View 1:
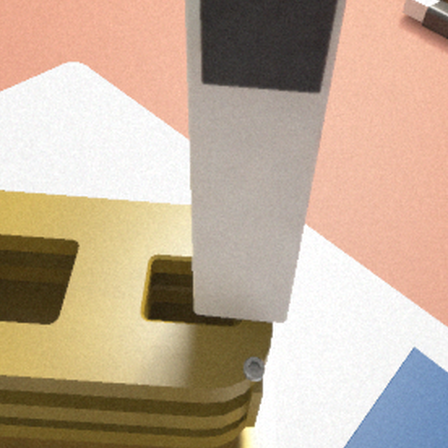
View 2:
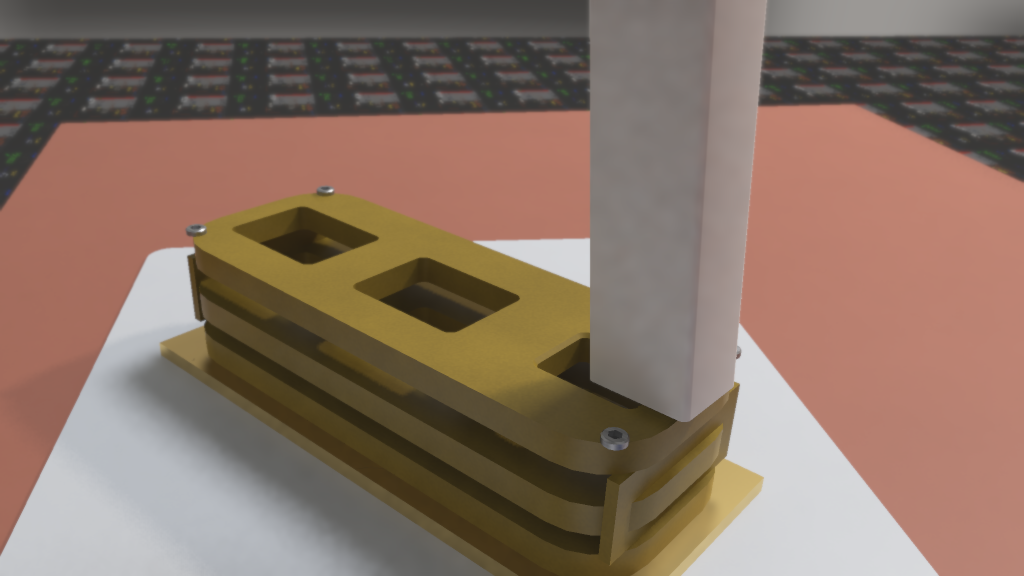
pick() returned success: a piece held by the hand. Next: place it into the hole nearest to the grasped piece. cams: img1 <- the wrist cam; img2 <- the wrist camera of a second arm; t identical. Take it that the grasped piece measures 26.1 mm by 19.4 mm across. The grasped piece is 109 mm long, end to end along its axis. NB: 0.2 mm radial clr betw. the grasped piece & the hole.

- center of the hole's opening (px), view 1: (193, 289)
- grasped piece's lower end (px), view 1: (242, 286)
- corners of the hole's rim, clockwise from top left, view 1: (152, 256), (239, 263), (238, 324), (142, 317)
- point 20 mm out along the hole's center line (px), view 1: (197, 246)
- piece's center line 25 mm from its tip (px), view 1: (246, 235)
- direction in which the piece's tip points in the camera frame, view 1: [-0.03, 0.76, 0.65]
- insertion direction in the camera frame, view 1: [-0.09, 0.79, 0.60]
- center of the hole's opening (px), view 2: (606, 367)
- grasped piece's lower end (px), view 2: (660, 381)
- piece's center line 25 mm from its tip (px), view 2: (665, 279)
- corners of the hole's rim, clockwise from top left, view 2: (533, 362), (584, 332), (678, 372), (630, 408)
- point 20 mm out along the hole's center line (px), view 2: (614, 289)
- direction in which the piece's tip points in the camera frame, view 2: [0.04, 0.89, 0.45]
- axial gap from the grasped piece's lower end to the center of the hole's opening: 2.4 mm
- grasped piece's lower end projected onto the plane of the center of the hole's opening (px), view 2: (659, 390)
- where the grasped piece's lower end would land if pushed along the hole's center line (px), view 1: (241, 291)

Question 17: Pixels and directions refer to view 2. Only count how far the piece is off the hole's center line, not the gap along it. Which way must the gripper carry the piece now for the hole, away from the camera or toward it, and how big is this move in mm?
Away from the camera, 6.6 mm.

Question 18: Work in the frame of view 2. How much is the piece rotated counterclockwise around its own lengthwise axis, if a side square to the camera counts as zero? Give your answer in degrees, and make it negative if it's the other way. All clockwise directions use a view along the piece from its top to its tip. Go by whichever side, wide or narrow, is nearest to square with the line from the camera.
-34

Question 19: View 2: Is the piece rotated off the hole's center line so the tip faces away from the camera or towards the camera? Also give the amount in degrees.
1° away

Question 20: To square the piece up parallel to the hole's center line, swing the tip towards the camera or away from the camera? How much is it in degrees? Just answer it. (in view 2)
1° towards

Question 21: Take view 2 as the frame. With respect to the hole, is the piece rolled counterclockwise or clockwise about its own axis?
clockwise
